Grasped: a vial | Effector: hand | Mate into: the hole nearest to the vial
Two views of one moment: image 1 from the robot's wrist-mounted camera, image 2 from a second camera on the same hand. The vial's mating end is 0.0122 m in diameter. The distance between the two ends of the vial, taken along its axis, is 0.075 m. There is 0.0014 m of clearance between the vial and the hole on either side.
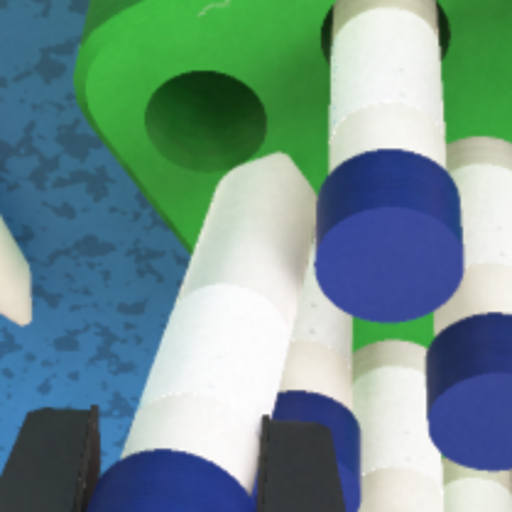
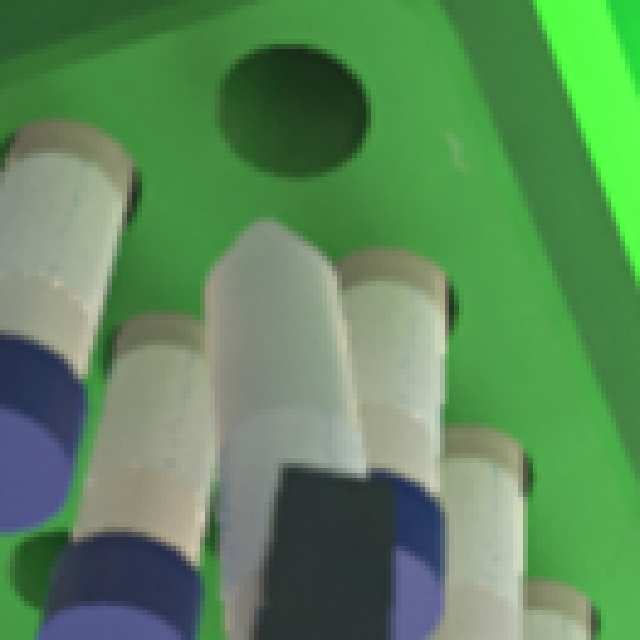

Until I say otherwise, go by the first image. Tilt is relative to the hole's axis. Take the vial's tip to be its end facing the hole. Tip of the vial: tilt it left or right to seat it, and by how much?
Left by 7°
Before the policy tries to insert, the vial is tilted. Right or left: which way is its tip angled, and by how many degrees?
Right, 7 degrees
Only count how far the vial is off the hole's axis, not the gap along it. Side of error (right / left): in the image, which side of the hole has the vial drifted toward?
Right
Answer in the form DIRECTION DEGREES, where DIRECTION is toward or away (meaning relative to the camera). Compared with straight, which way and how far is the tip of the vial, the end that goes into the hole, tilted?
away 7
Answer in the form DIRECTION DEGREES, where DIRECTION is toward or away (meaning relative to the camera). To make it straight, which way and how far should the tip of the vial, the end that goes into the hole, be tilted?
toward 7
